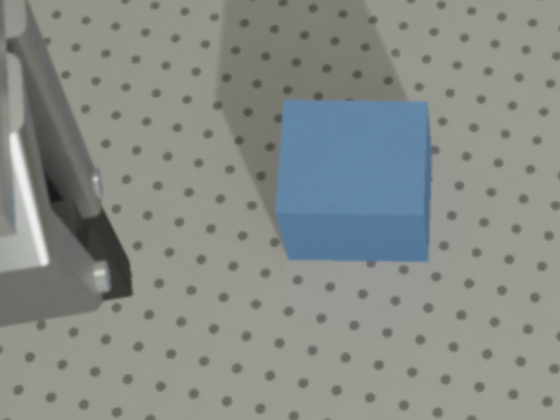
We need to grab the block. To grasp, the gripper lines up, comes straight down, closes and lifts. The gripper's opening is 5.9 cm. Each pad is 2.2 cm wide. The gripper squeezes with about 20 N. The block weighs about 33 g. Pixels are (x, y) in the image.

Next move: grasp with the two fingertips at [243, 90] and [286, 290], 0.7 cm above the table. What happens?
It slips out as the fingers close.
